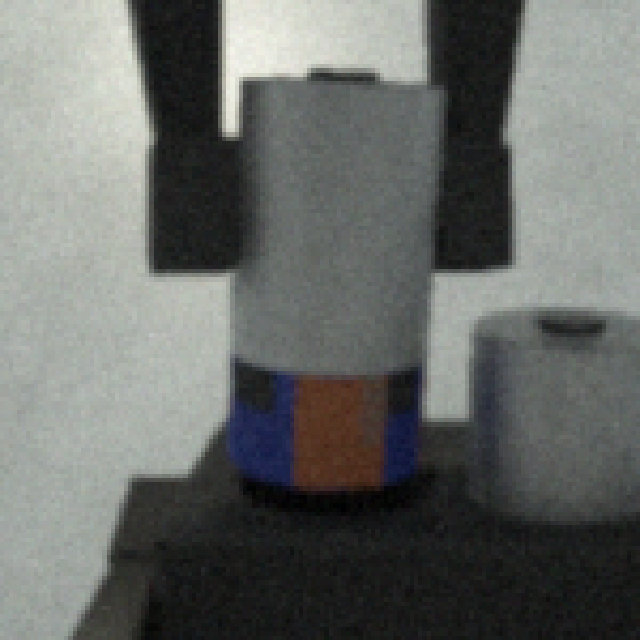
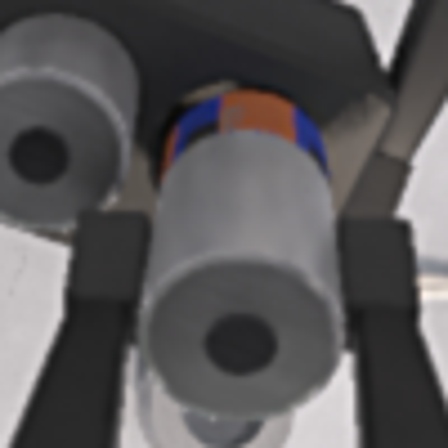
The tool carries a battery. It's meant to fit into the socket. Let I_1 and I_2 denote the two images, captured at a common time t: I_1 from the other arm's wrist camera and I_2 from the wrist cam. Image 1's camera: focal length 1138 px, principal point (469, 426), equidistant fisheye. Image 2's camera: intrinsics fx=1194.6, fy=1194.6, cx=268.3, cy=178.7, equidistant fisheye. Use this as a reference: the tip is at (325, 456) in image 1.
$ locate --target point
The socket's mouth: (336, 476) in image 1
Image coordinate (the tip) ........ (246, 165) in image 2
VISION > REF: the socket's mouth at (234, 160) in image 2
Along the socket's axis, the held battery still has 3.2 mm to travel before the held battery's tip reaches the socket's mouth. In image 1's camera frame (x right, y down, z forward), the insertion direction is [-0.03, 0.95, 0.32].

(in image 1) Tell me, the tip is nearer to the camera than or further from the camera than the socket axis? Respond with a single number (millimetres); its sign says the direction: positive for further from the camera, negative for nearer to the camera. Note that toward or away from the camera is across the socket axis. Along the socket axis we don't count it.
-1.1
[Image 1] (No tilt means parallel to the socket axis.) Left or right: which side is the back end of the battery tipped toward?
Right
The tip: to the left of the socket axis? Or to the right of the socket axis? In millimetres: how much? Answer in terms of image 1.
left, 1.5 mm
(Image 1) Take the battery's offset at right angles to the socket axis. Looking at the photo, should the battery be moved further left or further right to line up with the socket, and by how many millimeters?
Further right, 1.5 mm
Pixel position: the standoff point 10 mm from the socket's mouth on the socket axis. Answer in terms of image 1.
(335, 406)
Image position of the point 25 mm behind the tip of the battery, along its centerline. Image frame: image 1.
(332, 274)
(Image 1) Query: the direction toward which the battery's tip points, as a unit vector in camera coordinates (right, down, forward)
[-0.07, 0.95, 0.31]
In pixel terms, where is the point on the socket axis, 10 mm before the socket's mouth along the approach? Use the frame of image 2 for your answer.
(235, 188)
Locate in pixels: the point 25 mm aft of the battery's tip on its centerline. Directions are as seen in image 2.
(243, 242)
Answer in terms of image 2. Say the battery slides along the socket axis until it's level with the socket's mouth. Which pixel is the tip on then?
(245, 156)
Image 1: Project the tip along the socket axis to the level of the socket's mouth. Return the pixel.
(325, 479)
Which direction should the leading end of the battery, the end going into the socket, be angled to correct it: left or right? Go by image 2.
left
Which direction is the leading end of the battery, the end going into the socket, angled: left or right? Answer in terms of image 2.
right
